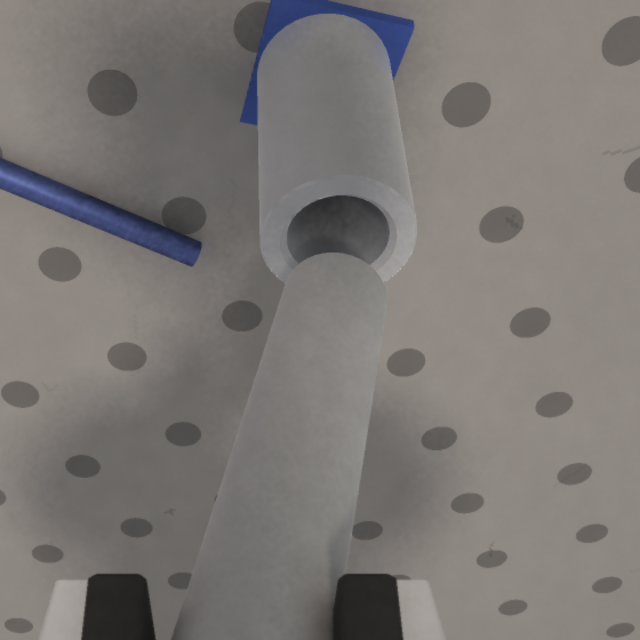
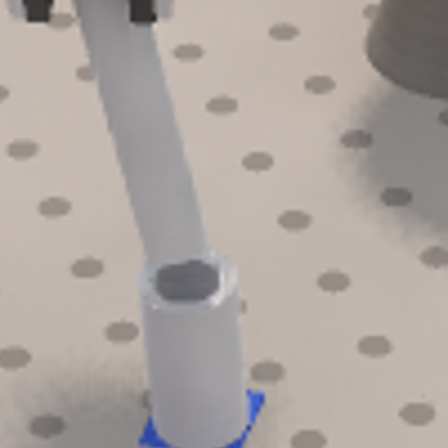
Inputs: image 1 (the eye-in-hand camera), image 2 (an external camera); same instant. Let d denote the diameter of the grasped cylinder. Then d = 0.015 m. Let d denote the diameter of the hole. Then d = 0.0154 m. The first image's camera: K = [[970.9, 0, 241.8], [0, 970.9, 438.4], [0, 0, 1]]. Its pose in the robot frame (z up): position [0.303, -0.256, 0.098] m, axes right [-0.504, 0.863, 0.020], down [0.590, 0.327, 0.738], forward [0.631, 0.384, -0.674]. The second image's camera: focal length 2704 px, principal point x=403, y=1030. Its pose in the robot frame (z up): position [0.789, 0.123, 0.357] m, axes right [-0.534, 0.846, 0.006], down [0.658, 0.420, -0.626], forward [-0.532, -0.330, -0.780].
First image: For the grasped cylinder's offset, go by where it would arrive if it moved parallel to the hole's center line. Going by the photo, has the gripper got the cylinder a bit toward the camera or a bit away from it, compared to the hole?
A bit away from the camera, 2.0 mm.
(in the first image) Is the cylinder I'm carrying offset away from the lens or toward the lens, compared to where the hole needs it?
It's offset away from the lens.
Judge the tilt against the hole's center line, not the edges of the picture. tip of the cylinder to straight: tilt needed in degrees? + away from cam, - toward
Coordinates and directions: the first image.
-15°
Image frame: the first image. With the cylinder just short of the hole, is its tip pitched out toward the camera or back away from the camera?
Back away from the camera
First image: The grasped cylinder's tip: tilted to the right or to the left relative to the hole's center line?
Right
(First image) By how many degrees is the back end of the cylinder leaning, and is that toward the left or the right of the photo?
9°, toward the left.
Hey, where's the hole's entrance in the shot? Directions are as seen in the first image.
x=338, y=241
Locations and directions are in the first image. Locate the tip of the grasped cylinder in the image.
x=334, y=299
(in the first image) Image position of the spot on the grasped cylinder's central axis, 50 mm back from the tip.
x=277, y=540
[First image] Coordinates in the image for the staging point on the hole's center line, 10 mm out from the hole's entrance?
x=342, y=288
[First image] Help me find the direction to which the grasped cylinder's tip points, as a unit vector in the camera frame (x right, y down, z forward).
[0.19, -0.62, 0.76]
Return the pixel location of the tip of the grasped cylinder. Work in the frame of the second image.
x=178, y=249
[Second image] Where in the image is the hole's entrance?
x=186, y=277
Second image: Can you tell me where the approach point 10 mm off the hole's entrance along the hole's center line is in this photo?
x=182, y=243
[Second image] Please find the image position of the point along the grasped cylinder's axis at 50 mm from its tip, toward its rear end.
x=118, y=35
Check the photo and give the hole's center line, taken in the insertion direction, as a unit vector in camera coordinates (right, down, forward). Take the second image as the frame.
[0.02, 0.56, 0.83]
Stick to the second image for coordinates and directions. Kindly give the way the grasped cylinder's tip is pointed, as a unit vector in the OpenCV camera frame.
[0.20, 0.73, 0.66]
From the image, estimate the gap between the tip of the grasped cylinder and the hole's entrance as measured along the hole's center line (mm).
10.0 mm
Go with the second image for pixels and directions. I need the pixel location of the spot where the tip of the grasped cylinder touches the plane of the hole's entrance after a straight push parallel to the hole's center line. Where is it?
x=181, y=284
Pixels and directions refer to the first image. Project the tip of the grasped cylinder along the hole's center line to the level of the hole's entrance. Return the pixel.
x=331, y=252
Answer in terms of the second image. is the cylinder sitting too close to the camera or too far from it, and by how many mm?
too close to the camera, 2.0 mm
